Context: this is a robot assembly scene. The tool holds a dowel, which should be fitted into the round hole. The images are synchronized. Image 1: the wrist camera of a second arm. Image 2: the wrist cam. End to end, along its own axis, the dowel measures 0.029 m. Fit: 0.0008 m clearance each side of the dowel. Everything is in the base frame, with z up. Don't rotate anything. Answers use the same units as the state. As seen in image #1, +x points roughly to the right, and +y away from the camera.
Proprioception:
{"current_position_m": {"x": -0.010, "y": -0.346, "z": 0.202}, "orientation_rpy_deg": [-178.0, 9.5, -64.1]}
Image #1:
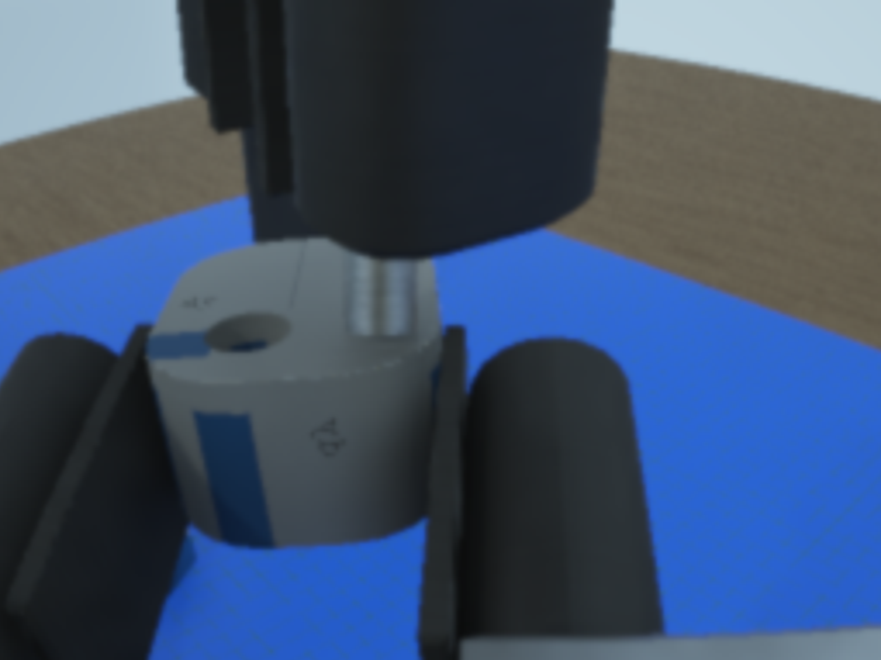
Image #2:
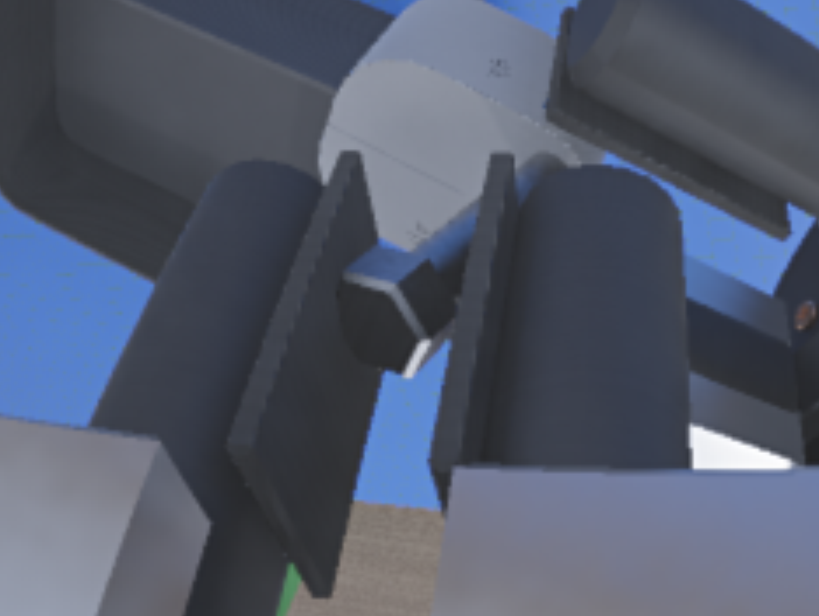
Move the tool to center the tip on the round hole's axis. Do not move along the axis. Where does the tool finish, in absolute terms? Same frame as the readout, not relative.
{"x": -0.021, "y": -0.343, "z": 0.202}
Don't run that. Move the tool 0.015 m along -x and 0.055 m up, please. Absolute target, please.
{"x": -0.025, "y": -0.346, "z": 0.257}
